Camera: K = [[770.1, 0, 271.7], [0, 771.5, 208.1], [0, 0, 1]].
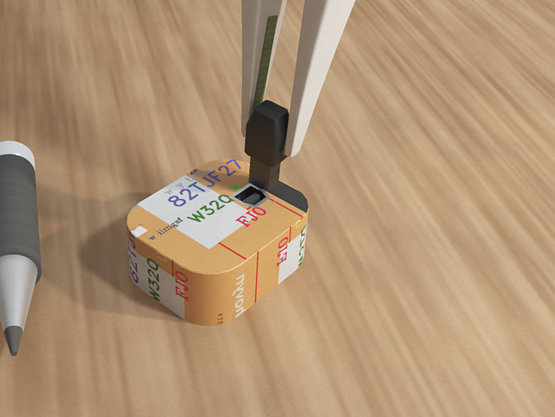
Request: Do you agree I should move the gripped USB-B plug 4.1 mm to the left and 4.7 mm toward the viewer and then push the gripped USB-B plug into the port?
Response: Not yet. Tilt the gripped USB-B plug's upper end 5.4 degrees away from the viewer, pivoting on its tip. Turn it 3.8 degrees clockwise, as seen from its upper end. Then make that move, and guide it straight in.
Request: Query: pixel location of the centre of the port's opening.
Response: [251, 196]
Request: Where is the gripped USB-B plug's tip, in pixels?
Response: [264, 181]
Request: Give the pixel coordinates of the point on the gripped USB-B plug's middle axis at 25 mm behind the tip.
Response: [270, 120]
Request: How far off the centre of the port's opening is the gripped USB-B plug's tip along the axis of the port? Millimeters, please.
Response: 2.7 mm
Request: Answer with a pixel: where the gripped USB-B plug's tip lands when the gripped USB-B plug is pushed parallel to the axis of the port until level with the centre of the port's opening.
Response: [264, 188]
